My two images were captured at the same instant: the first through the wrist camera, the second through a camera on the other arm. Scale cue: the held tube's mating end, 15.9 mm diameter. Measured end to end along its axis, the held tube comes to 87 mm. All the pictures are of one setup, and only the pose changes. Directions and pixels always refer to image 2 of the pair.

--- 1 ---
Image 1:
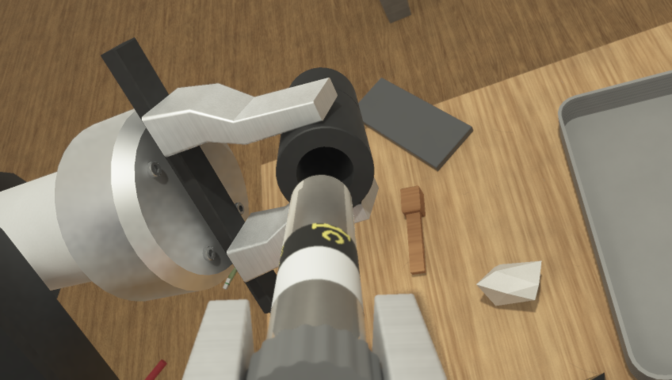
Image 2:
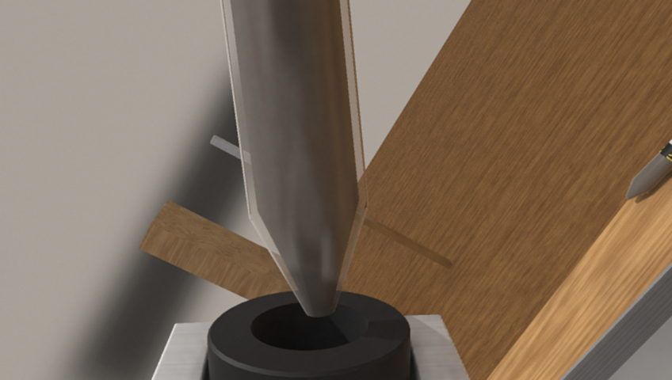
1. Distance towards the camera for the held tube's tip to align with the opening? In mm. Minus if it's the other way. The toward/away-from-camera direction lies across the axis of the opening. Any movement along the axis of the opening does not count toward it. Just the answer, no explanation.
-1.7
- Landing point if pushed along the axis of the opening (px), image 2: (320, 328)
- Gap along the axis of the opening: 2.5 mm

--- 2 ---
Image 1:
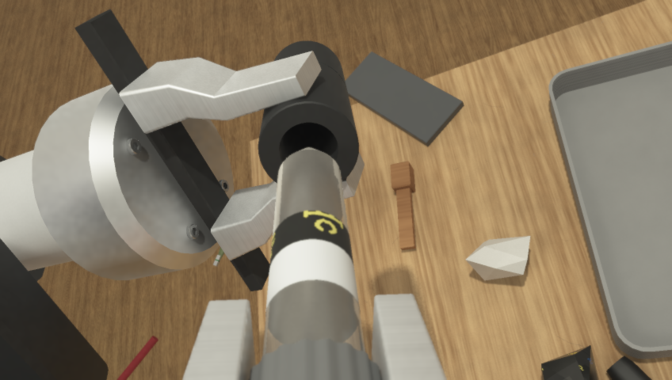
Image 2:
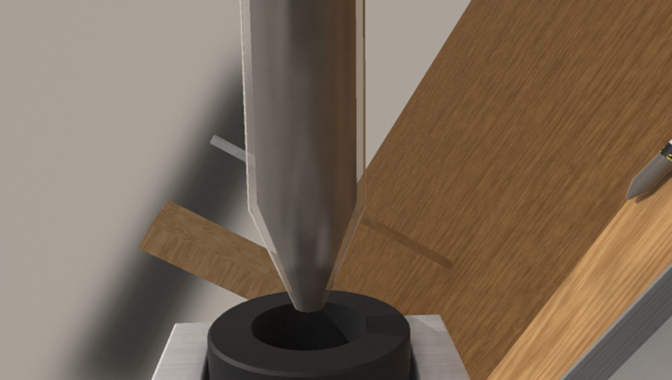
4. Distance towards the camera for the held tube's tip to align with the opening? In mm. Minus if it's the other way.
0.0
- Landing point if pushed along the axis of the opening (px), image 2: (309, 323)
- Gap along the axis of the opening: 2.5 mm
